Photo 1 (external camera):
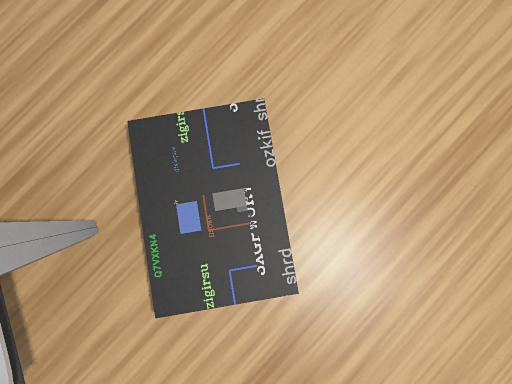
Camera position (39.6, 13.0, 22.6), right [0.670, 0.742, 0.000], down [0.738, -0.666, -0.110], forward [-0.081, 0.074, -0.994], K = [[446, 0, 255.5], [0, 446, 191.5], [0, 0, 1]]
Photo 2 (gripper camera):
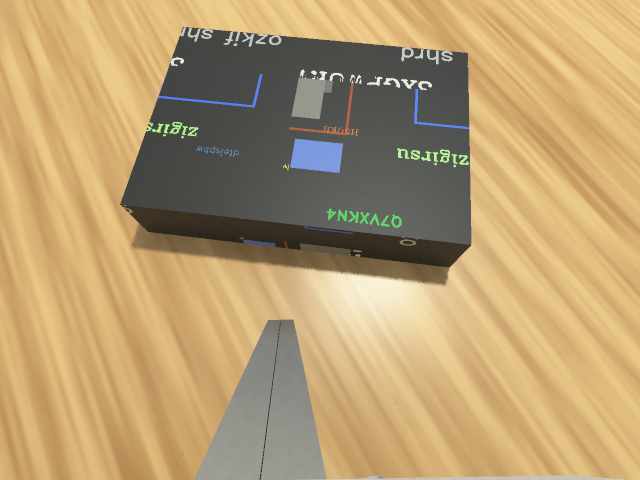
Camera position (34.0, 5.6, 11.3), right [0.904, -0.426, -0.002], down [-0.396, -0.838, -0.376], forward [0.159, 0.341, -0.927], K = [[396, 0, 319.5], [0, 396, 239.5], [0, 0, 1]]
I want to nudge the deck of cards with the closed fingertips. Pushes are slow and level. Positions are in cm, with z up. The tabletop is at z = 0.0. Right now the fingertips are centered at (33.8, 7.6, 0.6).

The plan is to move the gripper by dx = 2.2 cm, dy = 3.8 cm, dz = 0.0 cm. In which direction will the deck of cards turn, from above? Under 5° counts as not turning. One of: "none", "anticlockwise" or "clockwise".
none
